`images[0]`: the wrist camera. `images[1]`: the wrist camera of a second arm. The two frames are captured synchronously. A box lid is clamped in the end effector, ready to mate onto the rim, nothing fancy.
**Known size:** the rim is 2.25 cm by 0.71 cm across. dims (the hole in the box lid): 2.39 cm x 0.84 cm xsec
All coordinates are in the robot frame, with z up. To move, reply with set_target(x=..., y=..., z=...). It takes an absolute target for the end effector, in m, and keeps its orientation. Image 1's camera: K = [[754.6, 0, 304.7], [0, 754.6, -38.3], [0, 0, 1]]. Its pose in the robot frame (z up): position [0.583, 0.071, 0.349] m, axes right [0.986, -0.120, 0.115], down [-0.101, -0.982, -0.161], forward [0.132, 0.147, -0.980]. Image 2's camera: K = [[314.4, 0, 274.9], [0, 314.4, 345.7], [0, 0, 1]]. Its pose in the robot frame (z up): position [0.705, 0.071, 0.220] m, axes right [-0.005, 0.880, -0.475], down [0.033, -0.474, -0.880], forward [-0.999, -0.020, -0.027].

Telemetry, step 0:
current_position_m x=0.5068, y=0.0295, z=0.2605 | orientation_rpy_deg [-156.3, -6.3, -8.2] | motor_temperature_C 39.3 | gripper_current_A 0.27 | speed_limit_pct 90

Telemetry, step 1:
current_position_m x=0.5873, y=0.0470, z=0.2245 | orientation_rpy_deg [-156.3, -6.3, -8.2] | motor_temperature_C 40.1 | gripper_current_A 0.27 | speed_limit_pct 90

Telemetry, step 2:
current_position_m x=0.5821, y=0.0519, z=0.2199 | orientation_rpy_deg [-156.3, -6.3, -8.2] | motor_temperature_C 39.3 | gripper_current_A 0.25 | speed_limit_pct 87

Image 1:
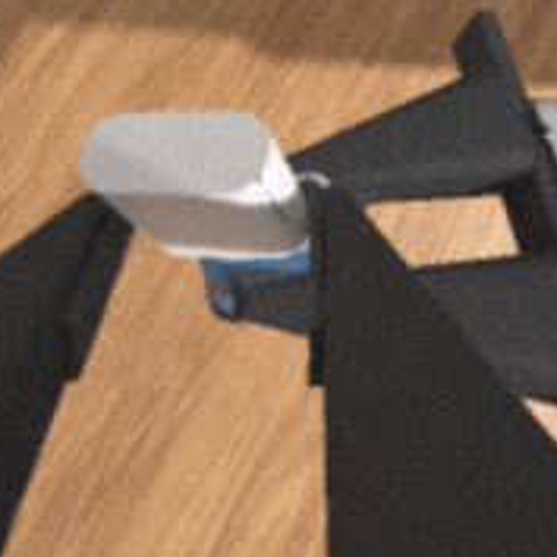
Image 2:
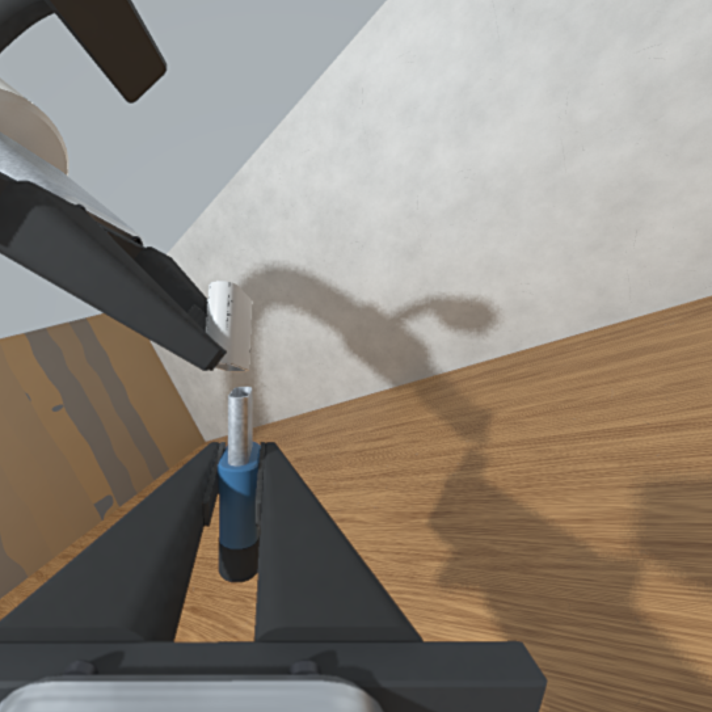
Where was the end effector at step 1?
x=0.5873, y=0.0470, z=0.2245
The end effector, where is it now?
x=0.5821, y=0.0519, z=0.2199
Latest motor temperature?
39.3 C
